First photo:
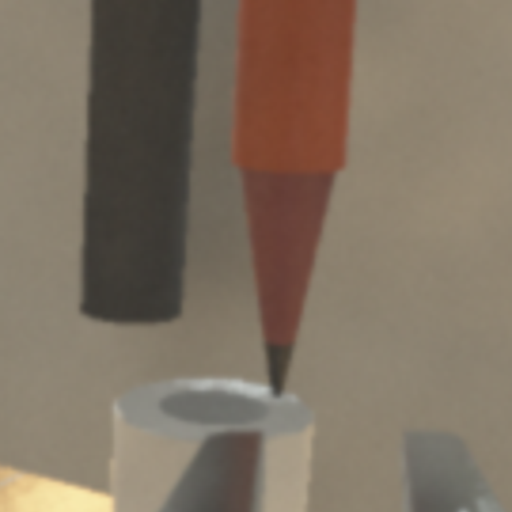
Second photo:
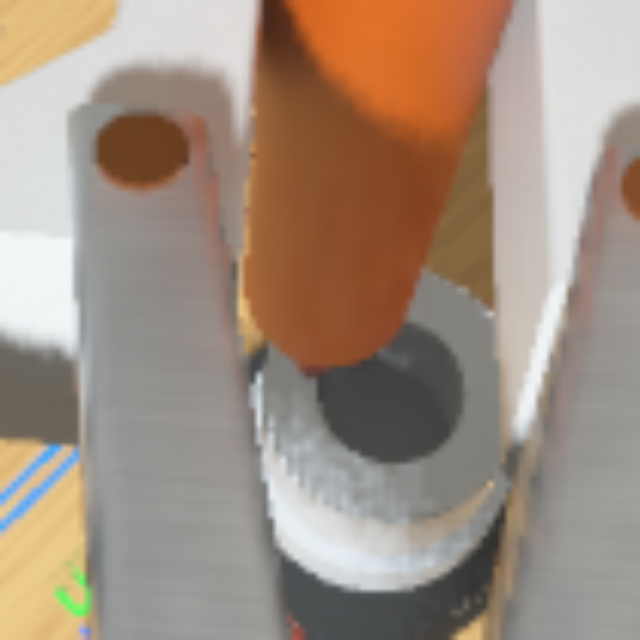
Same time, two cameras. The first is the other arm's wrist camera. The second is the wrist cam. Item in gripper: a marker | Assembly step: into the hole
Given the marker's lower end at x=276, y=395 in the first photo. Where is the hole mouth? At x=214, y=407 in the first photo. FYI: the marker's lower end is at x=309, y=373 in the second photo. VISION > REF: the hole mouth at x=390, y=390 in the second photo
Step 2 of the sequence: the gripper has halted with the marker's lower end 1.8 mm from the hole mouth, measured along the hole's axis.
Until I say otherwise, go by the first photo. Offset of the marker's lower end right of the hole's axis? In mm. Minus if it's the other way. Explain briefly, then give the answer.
Lower end at x=276, y=395, hole at x=214, y=407
Gap along the axis ≈ 1.8 mm
Pushed straight in, it lands at x=275, y=408
Its miss has a component of 61.7 px right
Scale that way ≈ 7.34 px/mm
Offset = 61.7 / 7.34 = 8.4 mm
Final answer: +8.4
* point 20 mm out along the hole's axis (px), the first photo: x=223, y=262
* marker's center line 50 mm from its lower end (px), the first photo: x=296, y=24
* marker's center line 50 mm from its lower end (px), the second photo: x=340, y=218
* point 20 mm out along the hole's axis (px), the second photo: x=401, y=342
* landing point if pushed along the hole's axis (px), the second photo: x=309, y=377

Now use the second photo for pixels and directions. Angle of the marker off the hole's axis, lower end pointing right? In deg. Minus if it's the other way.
-2

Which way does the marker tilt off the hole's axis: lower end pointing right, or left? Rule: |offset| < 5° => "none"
none
